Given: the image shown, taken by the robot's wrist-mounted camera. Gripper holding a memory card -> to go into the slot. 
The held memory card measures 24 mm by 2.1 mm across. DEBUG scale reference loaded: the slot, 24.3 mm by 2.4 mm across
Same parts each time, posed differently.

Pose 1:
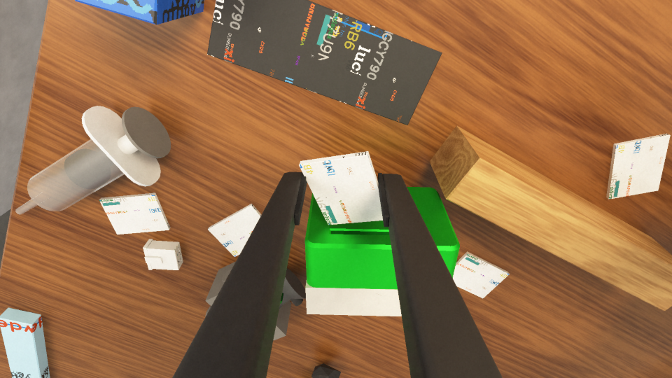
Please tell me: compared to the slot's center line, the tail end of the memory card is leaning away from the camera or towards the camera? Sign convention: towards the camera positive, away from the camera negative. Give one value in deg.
14
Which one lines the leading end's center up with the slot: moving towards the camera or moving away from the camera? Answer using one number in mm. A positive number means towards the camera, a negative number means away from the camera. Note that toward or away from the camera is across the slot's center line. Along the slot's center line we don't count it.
1.3
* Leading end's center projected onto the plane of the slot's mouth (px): x=357, y=229

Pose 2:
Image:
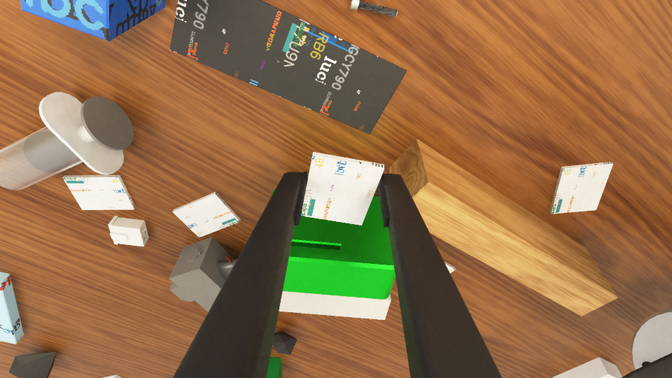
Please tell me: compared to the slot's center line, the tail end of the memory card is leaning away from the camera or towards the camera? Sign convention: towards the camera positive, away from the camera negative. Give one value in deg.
9
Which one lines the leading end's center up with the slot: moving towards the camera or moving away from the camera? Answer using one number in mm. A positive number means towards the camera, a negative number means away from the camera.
0.0
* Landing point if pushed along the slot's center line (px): x=328, y=245

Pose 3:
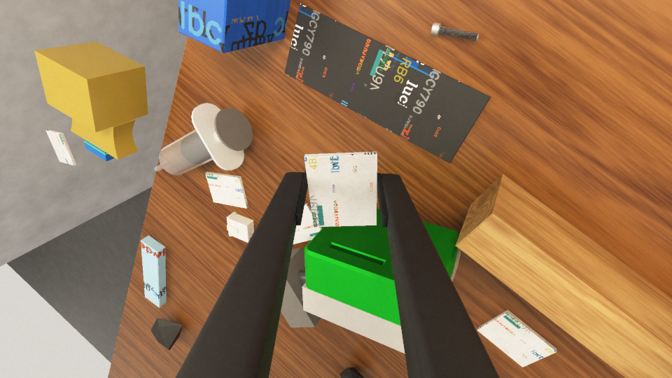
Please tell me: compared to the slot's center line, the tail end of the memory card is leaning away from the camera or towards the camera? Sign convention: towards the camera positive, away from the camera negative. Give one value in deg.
8
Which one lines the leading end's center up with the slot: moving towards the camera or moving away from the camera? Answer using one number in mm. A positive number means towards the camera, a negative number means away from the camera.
-4.7
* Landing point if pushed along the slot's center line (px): x=344, y=260

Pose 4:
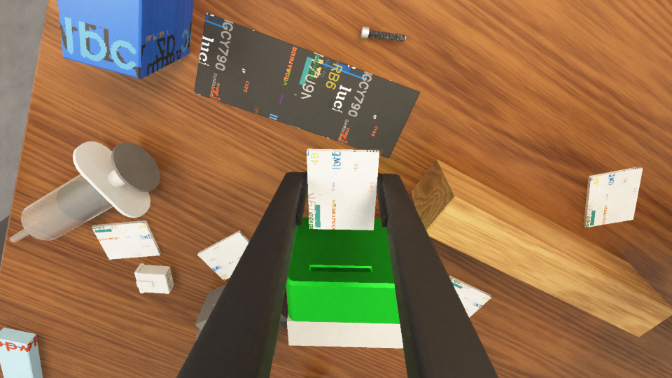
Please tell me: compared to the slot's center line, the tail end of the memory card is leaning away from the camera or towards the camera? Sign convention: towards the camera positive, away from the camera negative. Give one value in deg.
0
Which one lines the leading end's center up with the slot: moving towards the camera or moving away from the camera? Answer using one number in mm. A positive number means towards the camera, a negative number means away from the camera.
0.0
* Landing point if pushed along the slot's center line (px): x=340, y=268

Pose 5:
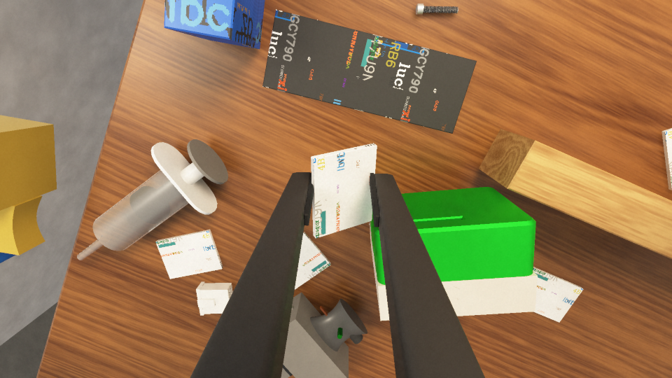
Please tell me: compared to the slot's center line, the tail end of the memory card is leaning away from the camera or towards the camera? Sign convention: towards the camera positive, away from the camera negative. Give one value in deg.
13
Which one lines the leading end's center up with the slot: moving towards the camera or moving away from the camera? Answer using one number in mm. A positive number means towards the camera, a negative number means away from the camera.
-5.9
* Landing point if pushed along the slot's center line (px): x=343, y=230
